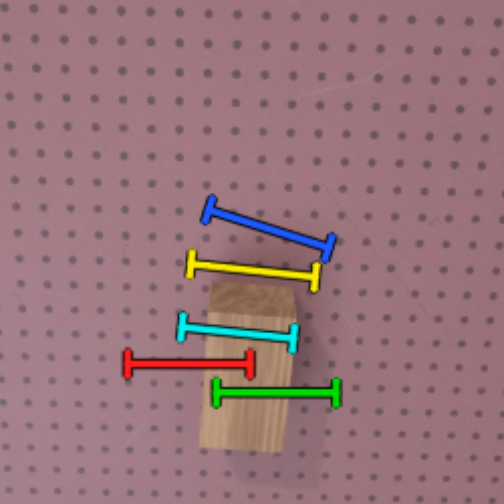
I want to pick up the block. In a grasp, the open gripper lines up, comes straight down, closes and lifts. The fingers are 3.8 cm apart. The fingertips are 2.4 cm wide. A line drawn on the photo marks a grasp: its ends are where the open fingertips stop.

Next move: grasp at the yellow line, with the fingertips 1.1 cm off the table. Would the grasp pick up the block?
Yes.
